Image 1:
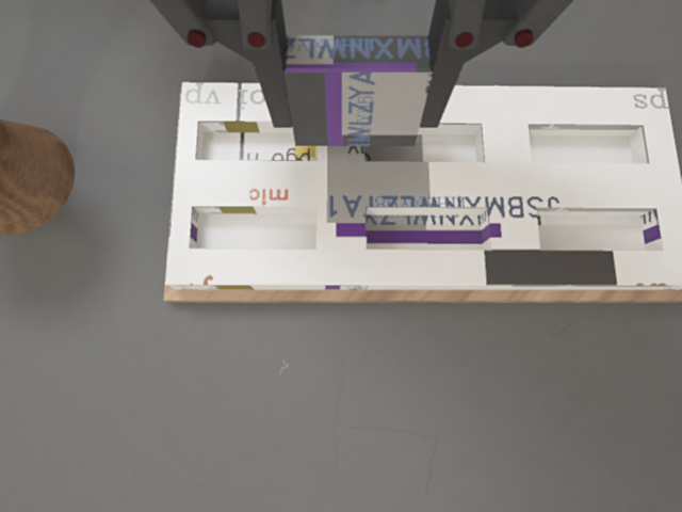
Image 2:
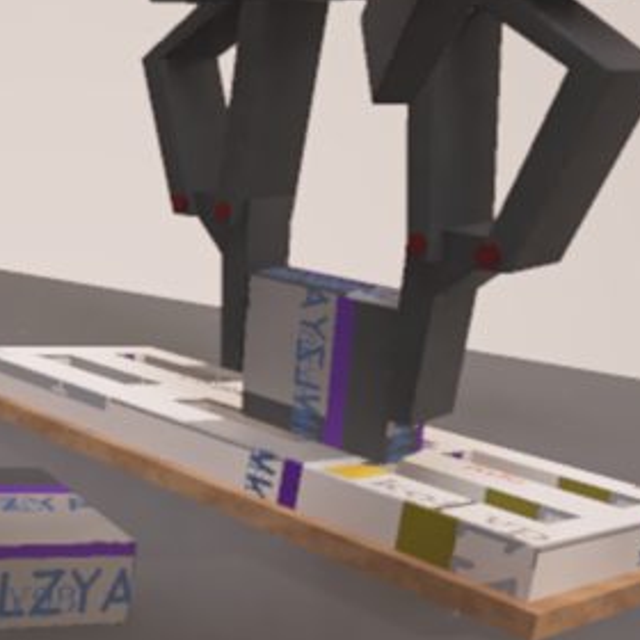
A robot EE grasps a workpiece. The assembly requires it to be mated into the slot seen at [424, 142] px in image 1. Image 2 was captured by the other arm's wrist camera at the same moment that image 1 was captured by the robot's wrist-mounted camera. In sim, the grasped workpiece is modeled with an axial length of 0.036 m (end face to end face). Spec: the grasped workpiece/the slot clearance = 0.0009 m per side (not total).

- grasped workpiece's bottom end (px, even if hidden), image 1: [354, 131]
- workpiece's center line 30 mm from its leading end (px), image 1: [357, 68]
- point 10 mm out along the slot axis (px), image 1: [430, 128]
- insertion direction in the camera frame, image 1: [-0.03, 0.22, 0.98]
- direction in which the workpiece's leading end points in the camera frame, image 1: [0.00, 0.38, 0.93]
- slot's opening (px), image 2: [250, 418]
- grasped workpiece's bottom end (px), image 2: [326, 434]
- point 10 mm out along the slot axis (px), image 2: [256, 380]
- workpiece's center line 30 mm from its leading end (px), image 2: [338, 310]
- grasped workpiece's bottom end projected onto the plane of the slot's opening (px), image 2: [324, 445]
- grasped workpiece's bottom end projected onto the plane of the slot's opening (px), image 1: [354, 134]

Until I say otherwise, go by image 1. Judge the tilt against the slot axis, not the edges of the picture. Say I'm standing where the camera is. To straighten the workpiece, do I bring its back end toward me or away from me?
Toward

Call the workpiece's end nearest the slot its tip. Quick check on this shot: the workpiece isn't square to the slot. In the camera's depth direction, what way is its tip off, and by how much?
Toward the camera, 9°

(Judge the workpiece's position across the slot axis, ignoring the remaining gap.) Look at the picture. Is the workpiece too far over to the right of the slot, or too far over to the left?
left

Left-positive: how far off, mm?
25.4 mm

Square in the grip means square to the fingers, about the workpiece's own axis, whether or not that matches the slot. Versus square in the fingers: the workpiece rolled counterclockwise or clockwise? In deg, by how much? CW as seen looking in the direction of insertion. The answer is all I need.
0 degrees

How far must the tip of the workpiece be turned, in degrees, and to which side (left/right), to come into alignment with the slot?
4 degrees, left

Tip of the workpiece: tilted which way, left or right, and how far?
4° to the right

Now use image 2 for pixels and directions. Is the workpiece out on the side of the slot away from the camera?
No

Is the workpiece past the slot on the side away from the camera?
No
